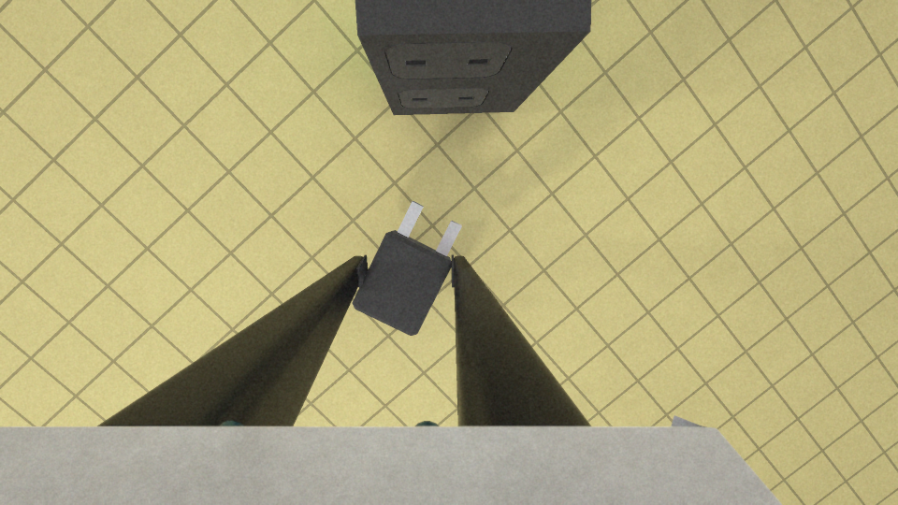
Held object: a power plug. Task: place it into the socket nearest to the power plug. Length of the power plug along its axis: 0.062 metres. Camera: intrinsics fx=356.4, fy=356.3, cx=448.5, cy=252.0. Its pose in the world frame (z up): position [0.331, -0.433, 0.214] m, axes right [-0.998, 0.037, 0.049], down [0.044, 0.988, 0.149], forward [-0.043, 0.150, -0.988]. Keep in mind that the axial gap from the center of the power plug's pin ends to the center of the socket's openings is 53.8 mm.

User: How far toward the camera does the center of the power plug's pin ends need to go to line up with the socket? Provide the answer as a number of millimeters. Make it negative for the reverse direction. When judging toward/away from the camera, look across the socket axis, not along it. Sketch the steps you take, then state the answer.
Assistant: Tip at (437, 213), socket at (443, 99)
Gap along the axis ≈ 53.8 mm
Pushed straight in, it lands at (433, 103)
Its miss has a component of 3.5 px away from the camera
Scale that way ≈ 0.56 px/mm
Offset = 3.5 / 0.56 = 6.2 mm
Final answer: 6.2
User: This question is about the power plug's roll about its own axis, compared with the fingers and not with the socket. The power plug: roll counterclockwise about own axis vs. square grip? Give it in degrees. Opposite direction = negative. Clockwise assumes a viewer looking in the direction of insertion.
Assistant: -1
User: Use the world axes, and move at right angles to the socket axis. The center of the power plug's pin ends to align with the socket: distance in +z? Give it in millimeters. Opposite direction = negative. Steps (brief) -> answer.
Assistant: Move right ≈ 4.9 mm, along [-1.00, 0.00, 0.03]
Move away from the camera ≈ -6.3 mm, along [-0.03, 0.00, -1.00]
z: 4.9 × 0.03 + -6.3 × -1.0 = 6.4 mm
Final answer: 6.4
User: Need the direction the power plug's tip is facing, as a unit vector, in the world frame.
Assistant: [-0.48, -0.87, -0.03]
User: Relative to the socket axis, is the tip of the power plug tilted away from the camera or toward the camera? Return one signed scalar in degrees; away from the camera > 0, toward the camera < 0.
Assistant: 3
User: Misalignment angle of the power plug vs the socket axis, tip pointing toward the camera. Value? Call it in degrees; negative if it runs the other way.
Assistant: -3
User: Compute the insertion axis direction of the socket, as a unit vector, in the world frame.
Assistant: [0.00, -1.00, 0.00]
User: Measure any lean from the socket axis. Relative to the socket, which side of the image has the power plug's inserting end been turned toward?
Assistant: Right
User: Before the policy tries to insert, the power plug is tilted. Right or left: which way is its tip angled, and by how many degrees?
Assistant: Right, 29 degrees
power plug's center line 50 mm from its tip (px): (395, 298)
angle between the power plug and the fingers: 76 degrees
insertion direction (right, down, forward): [-0.04, -0.99, -0.15]
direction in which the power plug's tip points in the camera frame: [0.45, -0.89, -0.08]
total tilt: 29 degrees
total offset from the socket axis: 8.0 mm
